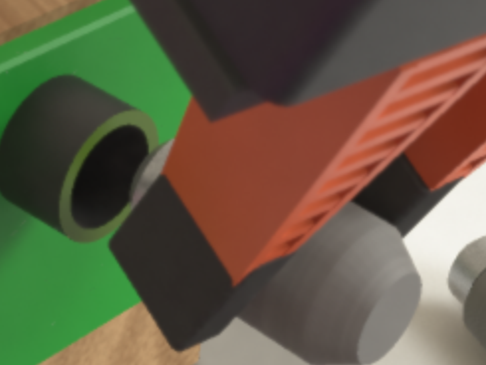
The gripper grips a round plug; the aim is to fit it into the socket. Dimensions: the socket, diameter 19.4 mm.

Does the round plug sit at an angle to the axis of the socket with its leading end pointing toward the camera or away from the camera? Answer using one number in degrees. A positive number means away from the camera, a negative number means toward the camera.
-1

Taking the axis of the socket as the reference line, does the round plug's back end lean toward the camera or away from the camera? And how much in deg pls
Away, 1°

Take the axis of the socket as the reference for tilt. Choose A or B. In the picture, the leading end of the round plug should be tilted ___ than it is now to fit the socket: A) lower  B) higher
A

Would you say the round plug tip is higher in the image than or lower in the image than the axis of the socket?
Higher

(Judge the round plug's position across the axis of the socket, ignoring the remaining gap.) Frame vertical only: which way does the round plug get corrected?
Toward the bottom

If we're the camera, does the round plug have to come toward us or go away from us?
away from us

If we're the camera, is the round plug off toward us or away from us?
toward us

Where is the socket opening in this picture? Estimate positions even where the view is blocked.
(109, 177)

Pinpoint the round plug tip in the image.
(157, 176)

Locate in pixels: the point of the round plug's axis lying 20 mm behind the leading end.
(251, 233)

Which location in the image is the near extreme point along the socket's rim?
(82, 161)

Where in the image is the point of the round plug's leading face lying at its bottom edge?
(136, 210)

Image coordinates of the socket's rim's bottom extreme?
(81, 227)

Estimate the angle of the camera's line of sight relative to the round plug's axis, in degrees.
61°

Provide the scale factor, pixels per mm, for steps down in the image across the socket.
6.0

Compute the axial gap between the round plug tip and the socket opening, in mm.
8.7 mm

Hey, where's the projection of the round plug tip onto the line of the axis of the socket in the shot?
(149, 199)

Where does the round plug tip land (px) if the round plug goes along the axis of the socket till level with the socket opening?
(117, 153)

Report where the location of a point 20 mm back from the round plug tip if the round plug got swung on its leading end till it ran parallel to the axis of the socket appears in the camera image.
(252, 229)
